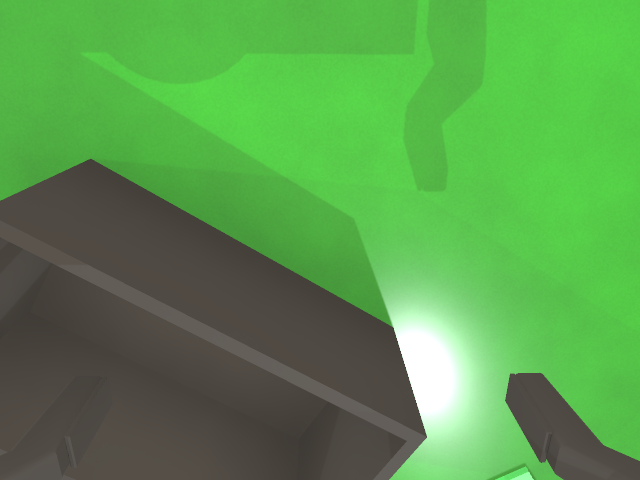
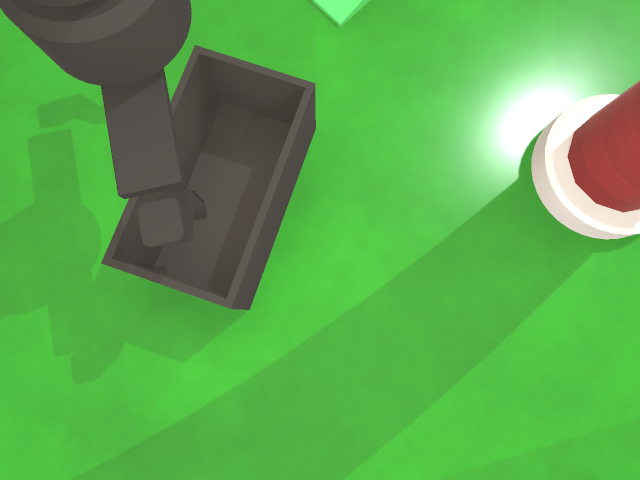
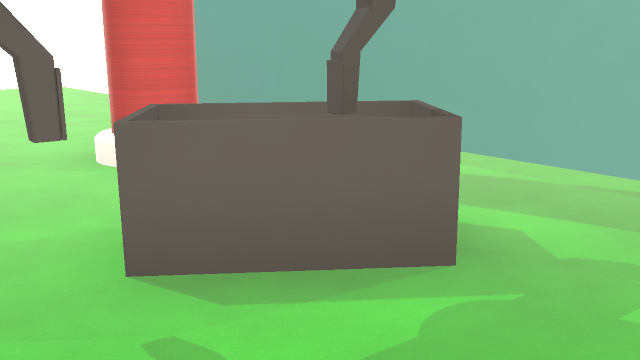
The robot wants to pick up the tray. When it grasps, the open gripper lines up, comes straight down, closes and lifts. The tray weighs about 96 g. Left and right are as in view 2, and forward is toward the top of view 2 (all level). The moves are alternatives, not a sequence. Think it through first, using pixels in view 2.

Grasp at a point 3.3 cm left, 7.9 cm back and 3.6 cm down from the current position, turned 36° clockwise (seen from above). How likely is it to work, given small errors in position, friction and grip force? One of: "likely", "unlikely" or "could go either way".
Open fingertips: (88, 350) and (173, 182)
Their height above the table: 2.0 cm
Way in: a finger hits the tray at (146, 158).
Answer: unlikely

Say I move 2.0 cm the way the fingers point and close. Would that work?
Open fingertips: (173, 41) and (205, 211)
Their height above the table: 3.6 cm
Way in: clear.
The fingers overlap it by 2.2 cm from their tips.
Width at the pads: 2.0 cm
Once gripped, the pads press on it head-on.
Weight: about 96 g
Center of mass: (226, 188), 4.4 cm horizontally from the middle of where it's gripped
The pads can hold that.
Answer: Yes

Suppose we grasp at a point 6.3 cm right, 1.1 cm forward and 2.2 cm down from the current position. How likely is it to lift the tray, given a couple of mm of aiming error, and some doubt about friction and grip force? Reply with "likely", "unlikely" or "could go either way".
Open fingertips: (280, 26) and (319, 192)
Their height above the table: 3.4 cm
Way in: clear.
The fingers overlap it by 2.3 cm from their tips.
They meet a corner or a slope.
That's too steep for friction to hold.
Answer: unlikely
